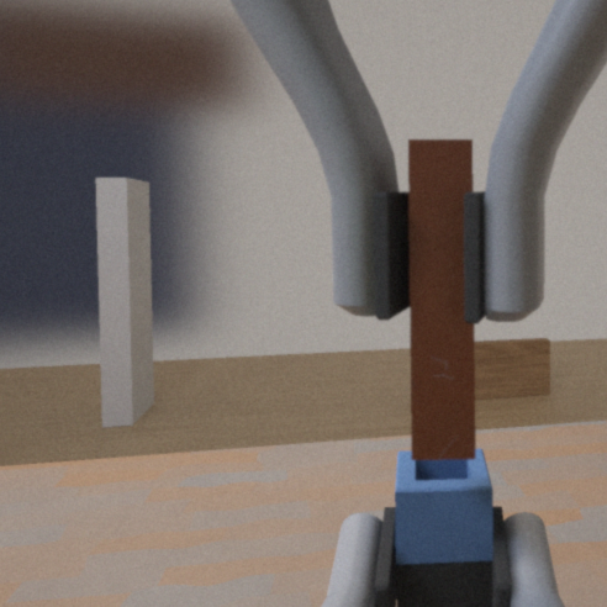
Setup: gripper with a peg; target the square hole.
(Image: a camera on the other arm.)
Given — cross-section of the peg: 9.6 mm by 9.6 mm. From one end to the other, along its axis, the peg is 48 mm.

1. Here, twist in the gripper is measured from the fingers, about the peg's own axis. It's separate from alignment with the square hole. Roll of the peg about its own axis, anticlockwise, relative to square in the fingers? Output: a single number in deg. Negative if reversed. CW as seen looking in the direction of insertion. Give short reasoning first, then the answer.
Across its tip, its midline runs from [412, 449] to [473, 448]
Square in the fingers, that would run from [414, 447] to [473, 451]
So it's rolled about 15° anticlockwise
Answer: 15

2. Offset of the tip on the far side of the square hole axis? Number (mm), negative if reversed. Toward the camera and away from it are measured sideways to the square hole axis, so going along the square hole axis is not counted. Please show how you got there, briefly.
Tip at [443, 449], square hole at [442, 467]
Gap along the axis ≈ 10.1 mm
Pushed straight in, it lands at [443, 511]
Its miss has a component of 43.5 px nearer to the camera
Scale that way ≈ 2.72 px/mm
Offset = 43.5 / 2.72 = 16.0 mm
Answer: -16.0

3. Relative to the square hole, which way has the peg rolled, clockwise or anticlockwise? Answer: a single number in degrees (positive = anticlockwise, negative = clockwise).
-2

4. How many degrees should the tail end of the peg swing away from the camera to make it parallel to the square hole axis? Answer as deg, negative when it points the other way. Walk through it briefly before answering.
Tip at [443, 449]
30 mm back along its center line: [441, 258]
If it were straight, that would be at [442, 259]
The difference has a component of 1.5 px further from the camera
At about 0.72 px/mm, that's 1.5 / 0.72 = 2.1 mm
Its tail end leans asin(2.1 / 30) = 4° that way, so its tip points nearer to the camera
Answer: -4

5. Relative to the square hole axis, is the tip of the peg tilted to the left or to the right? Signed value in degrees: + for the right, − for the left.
0

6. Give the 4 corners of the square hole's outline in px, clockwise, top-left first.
[415, 457], [467, 455], [471, 478], [414, 480]

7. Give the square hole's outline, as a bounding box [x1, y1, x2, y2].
[414, 455, 471, 480]

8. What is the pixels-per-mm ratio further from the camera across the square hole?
2.4

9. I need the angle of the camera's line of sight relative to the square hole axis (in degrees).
66

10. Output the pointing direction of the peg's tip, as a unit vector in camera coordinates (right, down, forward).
[0.01, 1.00, 0.01]

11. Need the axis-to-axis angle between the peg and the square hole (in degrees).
4

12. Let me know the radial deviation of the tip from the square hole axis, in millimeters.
16.0
